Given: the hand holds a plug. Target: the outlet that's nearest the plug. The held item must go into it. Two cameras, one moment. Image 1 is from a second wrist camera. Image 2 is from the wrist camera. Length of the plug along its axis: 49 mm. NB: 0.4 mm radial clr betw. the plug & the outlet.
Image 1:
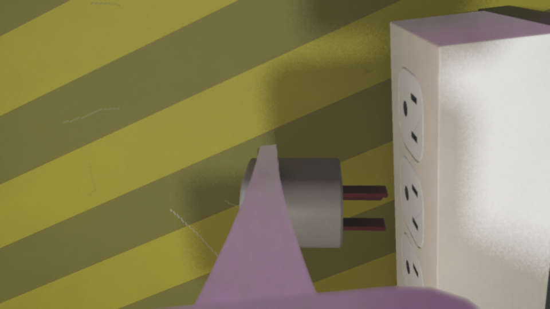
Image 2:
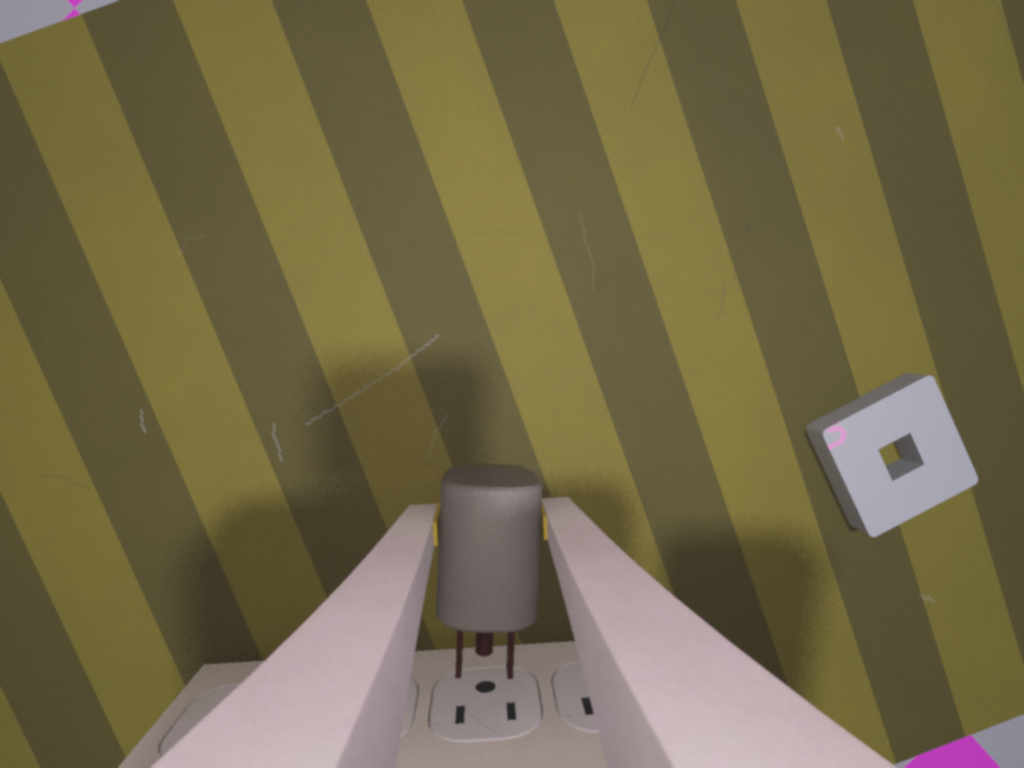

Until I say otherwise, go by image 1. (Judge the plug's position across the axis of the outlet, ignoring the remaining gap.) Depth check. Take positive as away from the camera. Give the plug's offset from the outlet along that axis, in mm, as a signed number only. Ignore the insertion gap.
+1.2
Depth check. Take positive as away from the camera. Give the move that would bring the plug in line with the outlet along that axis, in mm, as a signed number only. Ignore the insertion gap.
-1.2
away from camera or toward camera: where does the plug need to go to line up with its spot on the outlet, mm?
toward camera, 1.2 mm
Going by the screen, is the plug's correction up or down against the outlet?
The correction is down on the screen.
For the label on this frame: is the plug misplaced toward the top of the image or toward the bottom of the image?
Top
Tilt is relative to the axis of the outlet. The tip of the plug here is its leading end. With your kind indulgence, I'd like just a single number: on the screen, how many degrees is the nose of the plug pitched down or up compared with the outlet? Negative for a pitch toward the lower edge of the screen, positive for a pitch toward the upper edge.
-6°
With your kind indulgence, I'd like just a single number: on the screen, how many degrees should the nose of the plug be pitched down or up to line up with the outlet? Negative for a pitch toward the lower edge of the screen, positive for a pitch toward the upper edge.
+6°
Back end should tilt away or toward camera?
toward
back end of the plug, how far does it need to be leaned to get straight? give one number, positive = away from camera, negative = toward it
-2°
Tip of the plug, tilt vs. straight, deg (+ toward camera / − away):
2°
